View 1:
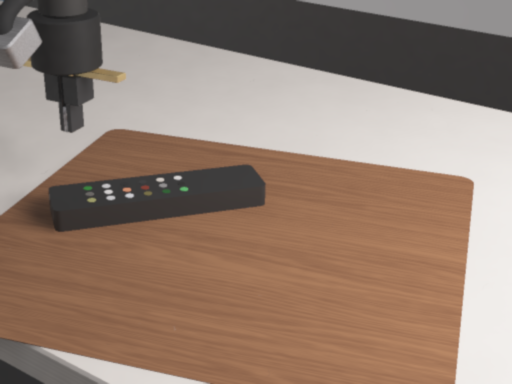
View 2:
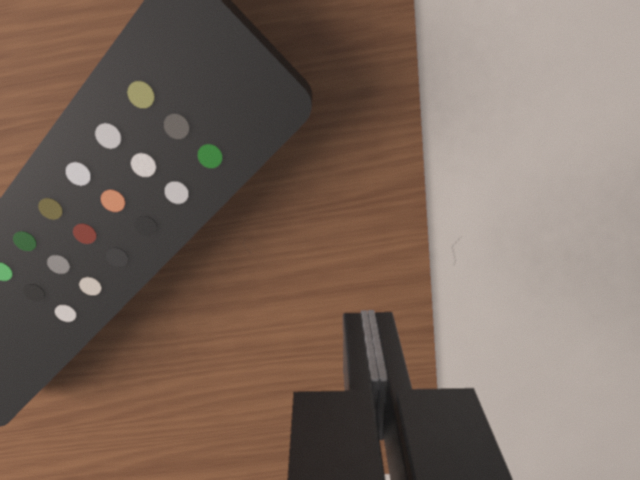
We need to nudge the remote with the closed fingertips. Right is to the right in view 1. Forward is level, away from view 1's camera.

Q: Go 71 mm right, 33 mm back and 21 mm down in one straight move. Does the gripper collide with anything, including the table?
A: No
